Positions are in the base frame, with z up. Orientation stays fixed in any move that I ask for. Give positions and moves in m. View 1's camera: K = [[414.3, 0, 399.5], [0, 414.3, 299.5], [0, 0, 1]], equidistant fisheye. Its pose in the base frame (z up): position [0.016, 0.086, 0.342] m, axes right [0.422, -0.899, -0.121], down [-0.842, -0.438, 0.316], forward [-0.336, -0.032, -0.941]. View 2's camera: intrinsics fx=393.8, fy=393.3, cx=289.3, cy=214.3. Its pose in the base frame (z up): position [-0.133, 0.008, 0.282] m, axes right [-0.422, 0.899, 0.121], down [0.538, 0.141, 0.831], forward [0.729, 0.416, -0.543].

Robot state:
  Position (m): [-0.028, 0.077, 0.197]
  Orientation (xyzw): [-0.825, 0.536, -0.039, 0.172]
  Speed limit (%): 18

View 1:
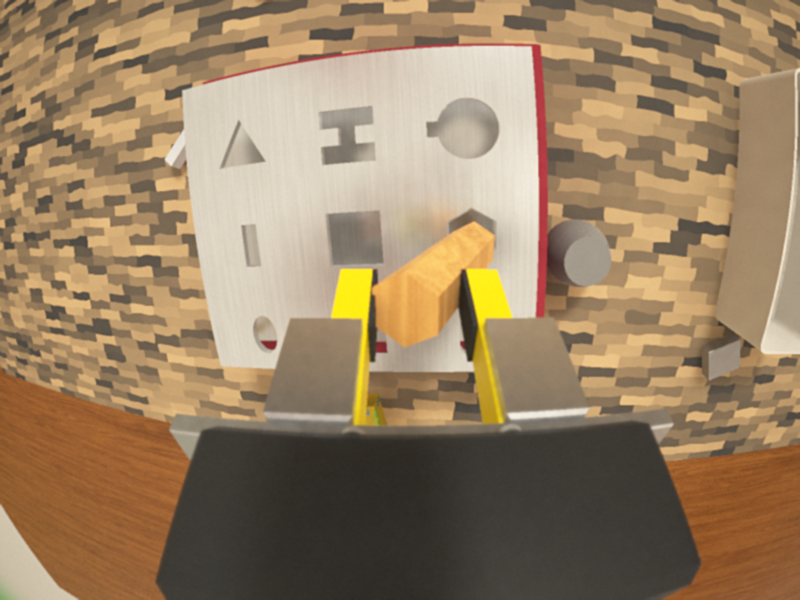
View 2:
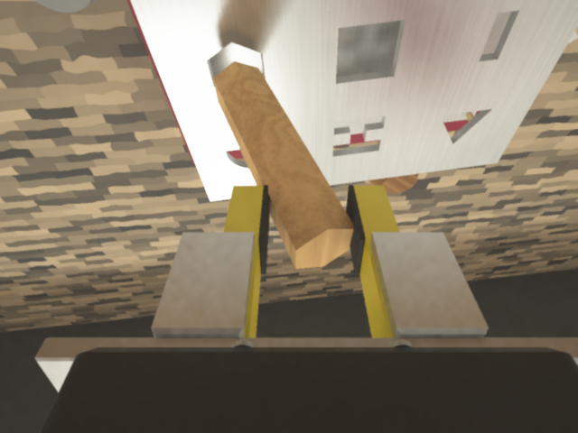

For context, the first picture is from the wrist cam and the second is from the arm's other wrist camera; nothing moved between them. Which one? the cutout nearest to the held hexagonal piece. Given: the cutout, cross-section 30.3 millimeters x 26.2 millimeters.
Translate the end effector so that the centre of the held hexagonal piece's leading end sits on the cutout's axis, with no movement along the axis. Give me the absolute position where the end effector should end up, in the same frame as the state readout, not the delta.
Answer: [-0.025, 0.078, 0.197]

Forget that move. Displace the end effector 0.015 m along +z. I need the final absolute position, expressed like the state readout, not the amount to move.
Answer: [-0.028, 0.077, 0.212]
